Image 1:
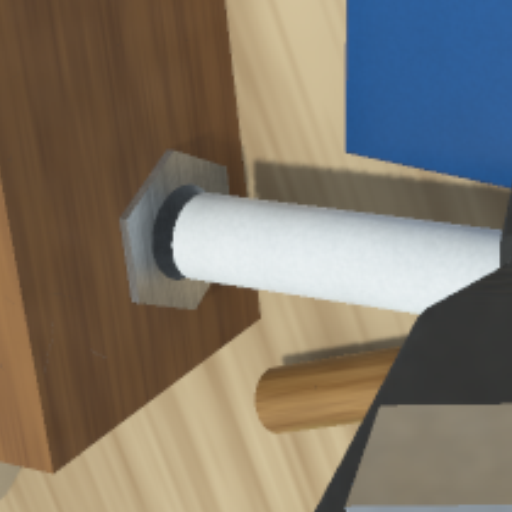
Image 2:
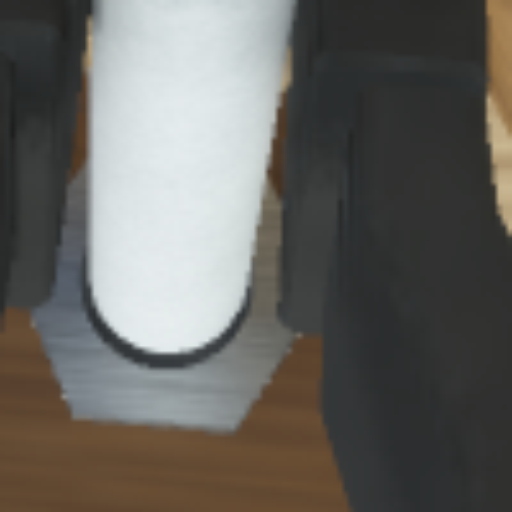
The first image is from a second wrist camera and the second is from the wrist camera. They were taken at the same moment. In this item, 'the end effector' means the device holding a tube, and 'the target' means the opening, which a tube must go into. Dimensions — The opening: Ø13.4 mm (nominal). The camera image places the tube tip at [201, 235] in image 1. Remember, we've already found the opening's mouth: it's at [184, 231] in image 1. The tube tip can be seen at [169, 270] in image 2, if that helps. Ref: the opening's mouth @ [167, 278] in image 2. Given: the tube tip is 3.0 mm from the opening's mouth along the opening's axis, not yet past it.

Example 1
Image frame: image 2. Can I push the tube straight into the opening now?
Yes. It's lined up and straight, so slide it straight in.
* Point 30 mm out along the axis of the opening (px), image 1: [374, 258]
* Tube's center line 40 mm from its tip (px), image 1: [462, 272]
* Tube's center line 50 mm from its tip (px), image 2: [192, 12]
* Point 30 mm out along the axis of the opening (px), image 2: [179, 142]
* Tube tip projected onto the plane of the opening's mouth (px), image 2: [168, 282]
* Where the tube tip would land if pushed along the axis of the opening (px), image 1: [183, 233]
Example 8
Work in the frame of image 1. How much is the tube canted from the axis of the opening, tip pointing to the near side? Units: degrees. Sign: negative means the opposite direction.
0
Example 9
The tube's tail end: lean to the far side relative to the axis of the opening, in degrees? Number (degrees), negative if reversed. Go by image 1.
0
